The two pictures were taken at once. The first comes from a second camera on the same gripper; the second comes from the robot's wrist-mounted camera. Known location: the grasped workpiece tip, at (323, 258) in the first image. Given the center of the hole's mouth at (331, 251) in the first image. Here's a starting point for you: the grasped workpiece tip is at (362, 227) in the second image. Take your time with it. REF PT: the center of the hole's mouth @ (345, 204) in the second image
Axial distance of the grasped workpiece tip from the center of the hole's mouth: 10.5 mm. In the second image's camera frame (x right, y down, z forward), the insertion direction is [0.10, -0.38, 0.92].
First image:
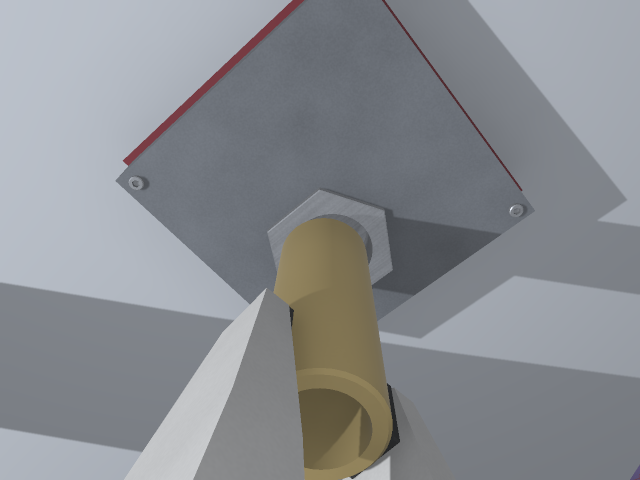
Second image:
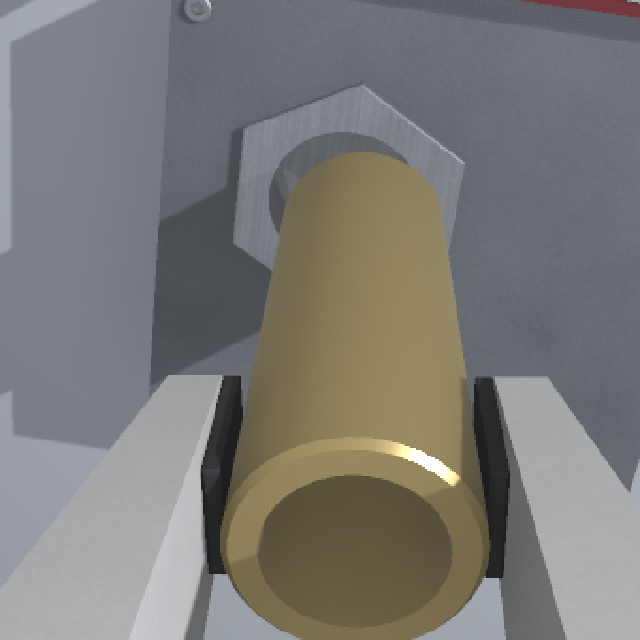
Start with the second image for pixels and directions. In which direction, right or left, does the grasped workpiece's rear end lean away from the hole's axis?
Right

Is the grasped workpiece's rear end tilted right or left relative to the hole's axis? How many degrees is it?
Right, 4°

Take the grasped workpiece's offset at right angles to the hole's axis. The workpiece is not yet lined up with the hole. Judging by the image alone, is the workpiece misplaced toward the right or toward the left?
Toward the right

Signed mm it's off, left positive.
-4.3 mm

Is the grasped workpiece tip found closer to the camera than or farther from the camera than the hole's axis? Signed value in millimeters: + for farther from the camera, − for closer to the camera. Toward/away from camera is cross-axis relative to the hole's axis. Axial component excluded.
-1.0

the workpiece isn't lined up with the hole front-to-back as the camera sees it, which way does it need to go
back, away from the camera
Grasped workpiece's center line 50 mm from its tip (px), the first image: (322, 334)
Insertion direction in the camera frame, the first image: [-0.03, -0.43, 0.90]
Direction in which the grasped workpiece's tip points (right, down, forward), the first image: [0.02, -0.39, 0.92]
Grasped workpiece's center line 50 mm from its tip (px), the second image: (359, 372)
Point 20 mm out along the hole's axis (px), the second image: (334, 248)
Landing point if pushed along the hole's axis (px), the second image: (367, 205)
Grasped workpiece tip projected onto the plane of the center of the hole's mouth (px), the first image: (322, 245)

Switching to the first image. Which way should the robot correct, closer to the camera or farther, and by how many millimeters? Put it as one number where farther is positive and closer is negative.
+3.3 mm

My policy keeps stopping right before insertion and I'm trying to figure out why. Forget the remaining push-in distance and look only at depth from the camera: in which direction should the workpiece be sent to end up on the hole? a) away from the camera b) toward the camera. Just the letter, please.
a

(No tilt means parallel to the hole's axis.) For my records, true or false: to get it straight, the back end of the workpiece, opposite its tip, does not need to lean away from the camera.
False

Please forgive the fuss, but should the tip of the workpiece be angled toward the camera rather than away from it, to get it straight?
Yes
